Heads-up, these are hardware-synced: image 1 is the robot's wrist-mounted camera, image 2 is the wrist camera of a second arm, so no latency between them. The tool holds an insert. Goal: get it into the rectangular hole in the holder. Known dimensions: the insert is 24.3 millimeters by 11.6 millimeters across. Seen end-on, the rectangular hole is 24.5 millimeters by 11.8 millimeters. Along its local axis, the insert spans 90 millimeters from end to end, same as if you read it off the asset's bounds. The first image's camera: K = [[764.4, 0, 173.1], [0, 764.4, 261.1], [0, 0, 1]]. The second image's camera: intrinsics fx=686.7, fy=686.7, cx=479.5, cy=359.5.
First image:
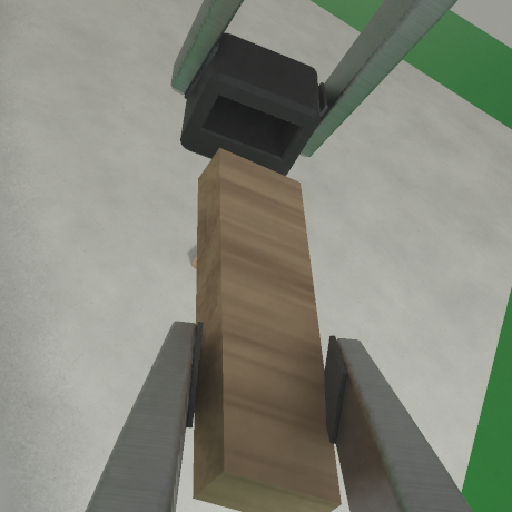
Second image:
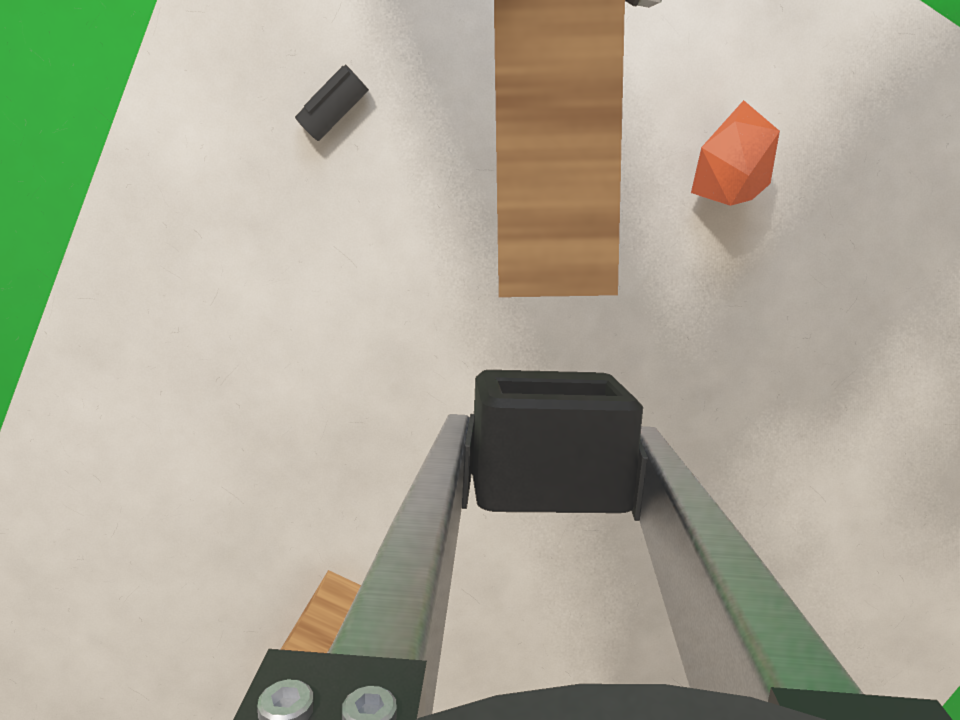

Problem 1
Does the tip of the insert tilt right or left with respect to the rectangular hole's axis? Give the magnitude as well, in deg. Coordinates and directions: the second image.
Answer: Right, 4°

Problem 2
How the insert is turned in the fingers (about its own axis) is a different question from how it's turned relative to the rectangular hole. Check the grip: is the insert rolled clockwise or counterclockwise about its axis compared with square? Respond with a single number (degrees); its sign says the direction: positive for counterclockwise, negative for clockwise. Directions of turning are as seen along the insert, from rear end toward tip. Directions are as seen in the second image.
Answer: -25

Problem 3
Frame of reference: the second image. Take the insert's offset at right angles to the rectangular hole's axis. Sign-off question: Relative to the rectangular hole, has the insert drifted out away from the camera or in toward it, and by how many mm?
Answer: Out away from the camera, 2 mm

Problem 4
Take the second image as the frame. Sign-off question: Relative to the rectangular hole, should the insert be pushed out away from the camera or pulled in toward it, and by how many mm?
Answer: In toward the camera, 2 mm

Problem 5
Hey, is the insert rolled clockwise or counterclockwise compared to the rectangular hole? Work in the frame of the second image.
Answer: Clockwise

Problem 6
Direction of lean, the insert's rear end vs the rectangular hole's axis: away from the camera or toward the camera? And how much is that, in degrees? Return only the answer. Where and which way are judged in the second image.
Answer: Toward, 1°

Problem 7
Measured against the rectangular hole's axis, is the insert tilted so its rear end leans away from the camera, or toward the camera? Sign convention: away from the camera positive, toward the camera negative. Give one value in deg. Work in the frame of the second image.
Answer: -1
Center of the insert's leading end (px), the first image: (249, 180)
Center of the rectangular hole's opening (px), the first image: (250, 128)
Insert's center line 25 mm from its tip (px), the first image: (253, 247)
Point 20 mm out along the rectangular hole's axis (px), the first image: (248, 172)
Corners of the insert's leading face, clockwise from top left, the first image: (219, 147), (300, 182), (276, 211), (198, 178)
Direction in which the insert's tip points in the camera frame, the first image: [0.03, -0.72, 0.70]
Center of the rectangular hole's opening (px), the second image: (557, 386)
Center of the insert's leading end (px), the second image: (556, 292)
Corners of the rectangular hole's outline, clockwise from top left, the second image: (497, 378), (606, 380), (620, 395), (503, 392)
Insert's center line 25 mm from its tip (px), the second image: (556, 170)
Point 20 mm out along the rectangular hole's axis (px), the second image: (563, 293)
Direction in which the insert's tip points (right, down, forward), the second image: [0.02, 0.97, 0.23]
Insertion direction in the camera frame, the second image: [-0.04, 0.97, 0.22]
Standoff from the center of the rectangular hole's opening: 20 mm
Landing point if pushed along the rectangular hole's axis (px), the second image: (549, 383)
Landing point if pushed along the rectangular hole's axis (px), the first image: (251, 136)
